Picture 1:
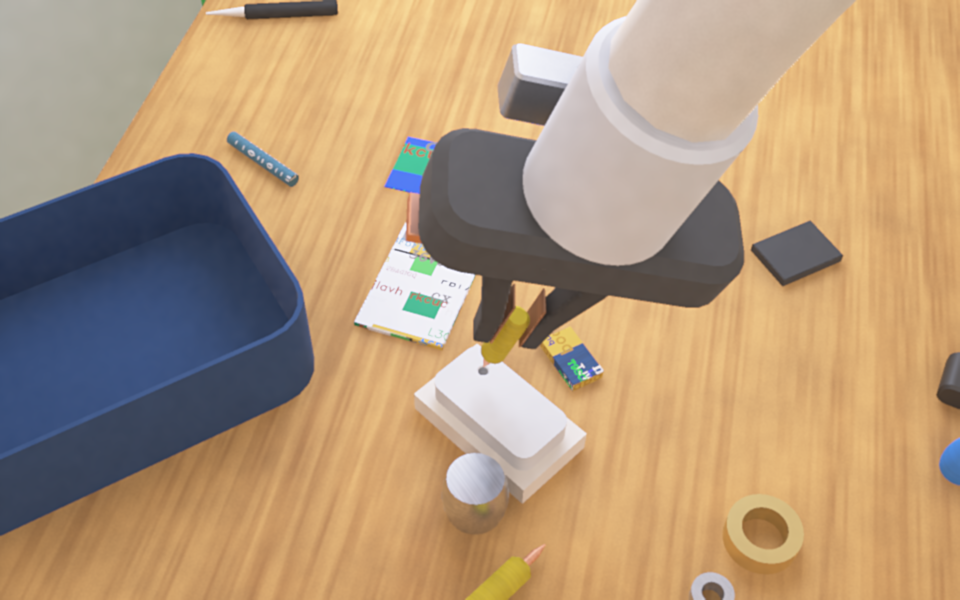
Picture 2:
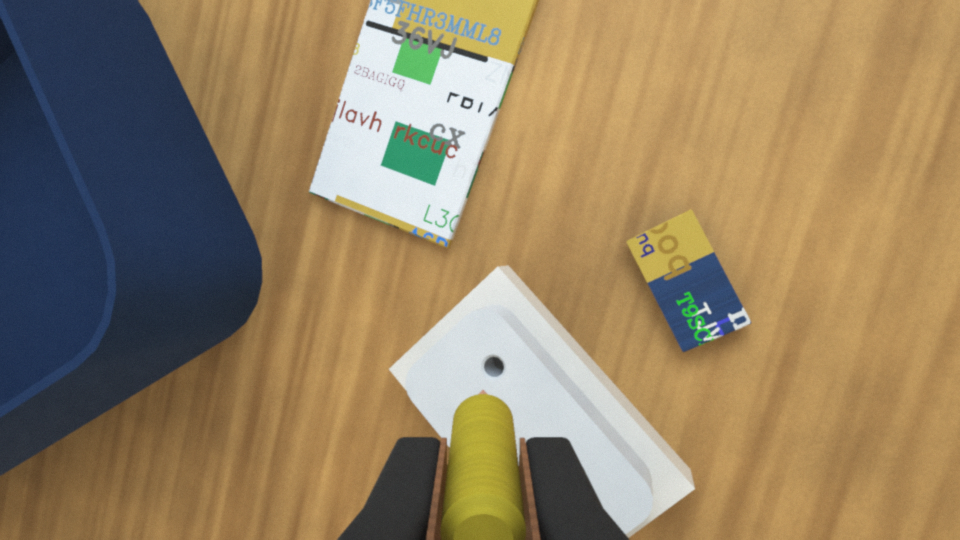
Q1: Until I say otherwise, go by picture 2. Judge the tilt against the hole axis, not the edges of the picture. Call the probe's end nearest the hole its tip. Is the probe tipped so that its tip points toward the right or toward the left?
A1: Its tip points toward the left.
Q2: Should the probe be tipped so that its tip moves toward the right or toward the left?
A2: Its tip should move toward the right.
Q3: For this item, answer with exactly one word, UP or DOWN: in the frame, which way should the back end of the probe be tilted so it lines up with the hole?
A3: UP
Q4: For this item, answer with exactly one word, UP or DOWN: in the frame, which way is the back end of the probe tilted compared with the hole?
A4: DOWN
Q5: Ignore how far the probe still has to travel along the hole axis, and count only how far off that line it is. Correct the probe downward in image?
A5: No
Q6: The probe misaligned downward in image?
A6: Yes
